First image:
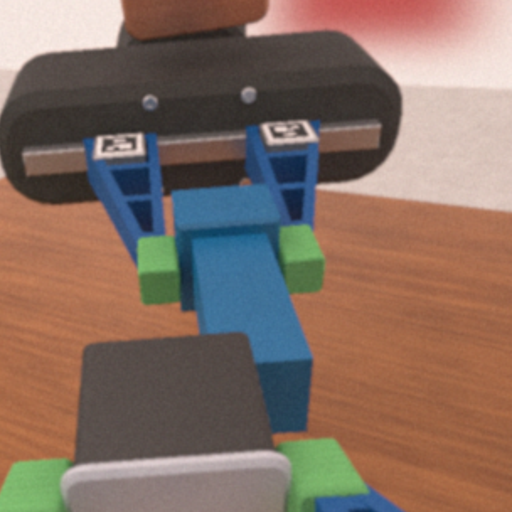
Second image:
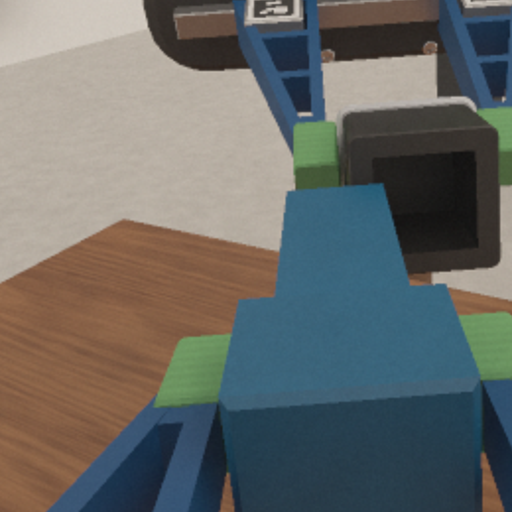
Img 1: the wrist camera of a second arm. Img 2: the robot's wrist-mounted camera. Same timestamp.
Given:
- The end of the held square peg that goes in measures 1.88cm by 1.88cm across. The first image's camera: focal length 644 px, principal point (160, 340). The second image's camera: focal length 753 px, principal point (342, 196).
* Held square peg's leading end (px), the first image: (262, 400)
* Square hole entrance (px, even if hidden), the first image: (169, 396)
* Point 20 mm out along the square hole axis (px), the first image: (164, 331)
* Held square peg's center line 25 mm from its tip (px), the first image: (243, 327)
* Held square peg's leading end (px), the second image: (338, 231)
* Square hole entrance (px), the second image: (426, 204)
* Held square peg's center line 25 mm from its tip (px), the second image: (342, 287)
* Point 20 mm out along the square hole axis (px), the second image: (442, 236)
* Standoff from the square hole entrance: 1 mm
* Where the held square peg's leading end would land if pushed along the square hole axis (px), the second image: (337, 230)
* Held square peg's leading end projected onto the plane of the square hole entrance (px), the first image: (262, 404)
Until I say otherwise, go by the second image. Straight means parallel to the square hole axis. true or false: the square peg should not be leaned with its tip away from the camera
false
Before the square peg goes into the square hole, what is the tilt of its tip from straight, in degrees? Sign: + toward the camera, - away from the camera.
+3°
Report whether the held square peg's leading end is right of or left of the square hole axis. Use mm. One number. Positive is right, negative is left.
-18
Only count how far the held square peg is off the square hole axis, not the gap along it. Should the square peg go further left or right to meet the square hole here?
right
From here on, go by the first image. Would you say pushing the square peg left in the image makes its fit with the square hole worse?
No
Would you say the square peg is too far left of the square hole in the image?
No
